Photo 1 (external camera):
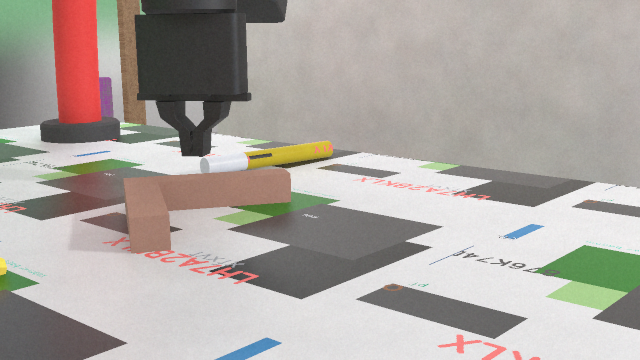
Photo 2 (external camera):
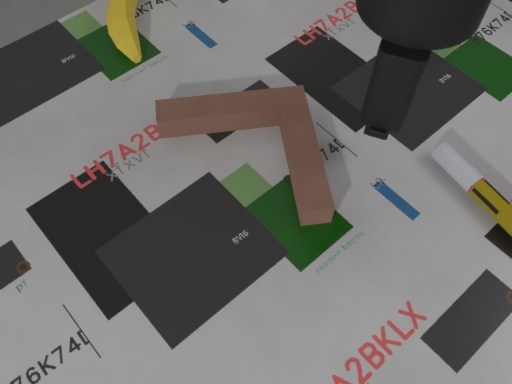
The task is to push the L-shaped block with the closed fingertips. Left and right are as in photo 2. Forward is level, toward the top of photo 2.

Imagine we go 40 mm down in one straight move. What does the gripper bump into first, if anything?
The table
